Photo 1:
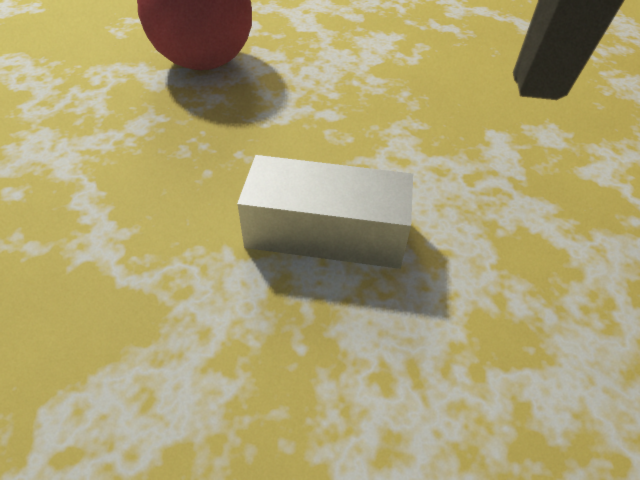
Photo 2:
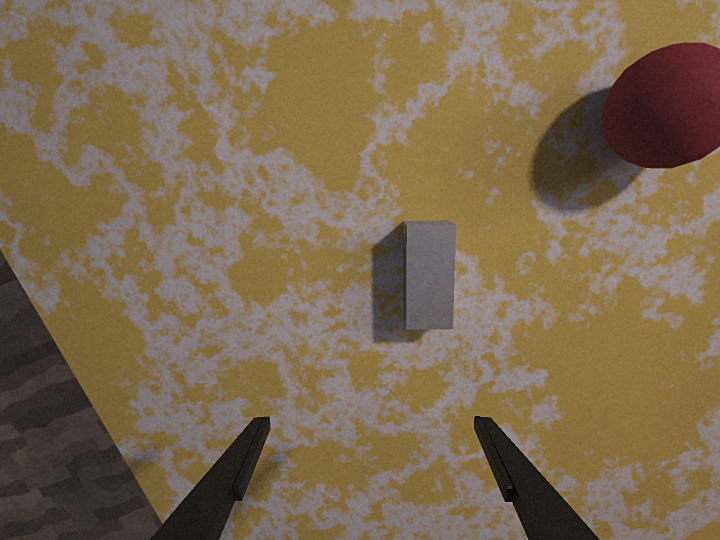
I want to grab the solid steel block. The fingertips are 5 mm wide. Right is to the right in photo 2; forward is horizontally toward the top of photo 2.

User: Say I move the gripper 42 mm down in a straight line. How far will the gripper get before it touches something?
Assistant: All the way
